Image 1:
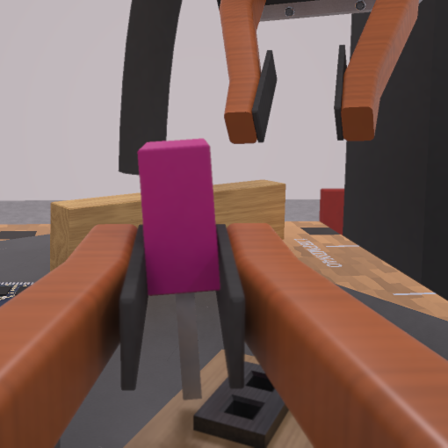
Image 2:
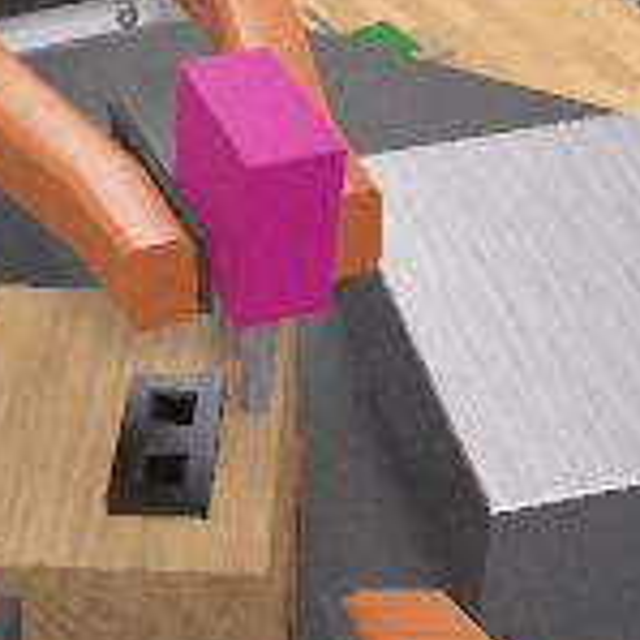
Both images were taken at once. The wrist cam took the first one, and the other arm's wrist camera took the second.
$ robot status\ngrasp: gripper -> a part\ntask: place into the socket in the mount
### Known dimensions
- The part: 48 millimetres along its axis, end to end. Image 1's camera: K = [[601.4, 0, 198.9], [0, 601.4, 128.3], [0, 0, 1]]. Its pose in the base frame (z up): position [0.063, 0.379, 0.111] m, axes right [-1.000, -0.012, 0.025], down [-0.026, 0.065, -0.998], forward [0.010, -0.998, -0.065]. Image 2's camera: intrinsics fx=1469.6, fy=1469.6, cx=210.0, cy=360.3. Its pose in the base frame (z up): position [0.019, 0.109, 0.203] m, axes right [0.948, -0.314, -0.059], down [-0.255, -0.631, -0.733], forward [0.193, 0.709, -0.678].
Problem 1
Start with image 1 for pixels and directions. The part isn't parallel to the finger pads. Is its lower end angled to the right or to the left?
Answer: right
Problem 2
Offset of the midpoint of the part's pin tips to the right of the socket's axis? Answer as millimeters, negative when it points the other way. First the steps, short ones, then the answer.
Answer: Lower end at (191, 380), socket at (252, 393)
Gap along the axis ≈ 3.9 mm
Pushed straight in, it lands at (191, 399)
Its miss has a component of 60.7 px to the left
Scale that way ≈ 4.88 px/mm
Offset = 60.7 / 4.88 = 12.4 mm
Answer: -12.4
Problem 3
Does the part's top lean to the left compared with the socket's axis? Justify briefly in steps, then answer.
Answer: Lower end at (191, 380)
30 mm back along its center line: (181, 233)
If it were straight, that would be at (195, 234)
The difference has a component of 14.6 px to the left
At about 5.0 px/mm, that's 14.6 / 5.0 = 2.9 mm
Its top leans asin(2.9 / 30) = 6° that way, so its lower end points to the right
Answer: yes
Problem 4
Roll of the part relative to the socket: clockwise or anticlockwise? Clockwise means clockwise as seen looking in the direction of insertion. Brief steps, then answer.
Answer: Across its lower end, its midline runs from (182, 381) to (200, 380)
Matched to the socket, that would run from (183, 379) to (199, 382)
So it's rolled about 26° anticlockwise
Answer: anticlockwise
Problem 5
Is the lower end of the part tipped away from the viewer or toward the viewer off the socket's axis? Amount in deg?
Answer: toward, 1°
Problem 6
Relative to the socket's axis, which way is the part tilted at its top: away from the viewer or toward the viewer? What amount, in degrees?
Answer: away, 1°
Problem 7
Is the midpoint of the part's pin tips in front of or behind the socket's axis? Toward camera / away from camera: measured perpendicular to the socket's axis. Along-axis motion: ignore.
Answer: in front
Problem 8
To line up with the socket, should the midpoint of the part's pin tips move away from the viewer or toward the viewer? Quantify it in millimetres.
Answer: away, 3.9 mm
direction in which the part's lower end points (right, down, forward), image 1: [0.07, 1.00, 0.03]
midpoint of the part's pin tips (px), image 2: (239, 379)
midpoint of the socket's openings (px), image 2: (167, 435)
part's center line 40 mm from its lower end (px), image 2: (255, 155)
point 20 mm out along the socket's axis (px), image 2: (155, 333)
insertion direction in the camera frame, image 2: [0.06, 0.73, 0.68]
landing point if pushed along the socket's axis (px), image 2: (240, 398)
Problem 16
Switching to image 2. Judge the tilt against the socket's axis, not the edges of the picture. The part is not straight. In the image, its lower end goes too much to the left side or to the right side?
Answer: left
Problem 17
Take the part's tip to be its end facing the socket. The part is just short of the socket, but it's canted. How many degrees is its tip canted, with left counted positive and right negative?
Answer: +6°
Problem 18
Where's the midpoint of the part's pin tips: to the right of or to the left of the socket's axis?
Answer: right
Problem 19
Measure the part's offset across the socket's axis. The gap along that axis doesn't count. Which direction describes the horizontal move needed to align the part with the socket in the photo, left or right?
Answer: Left
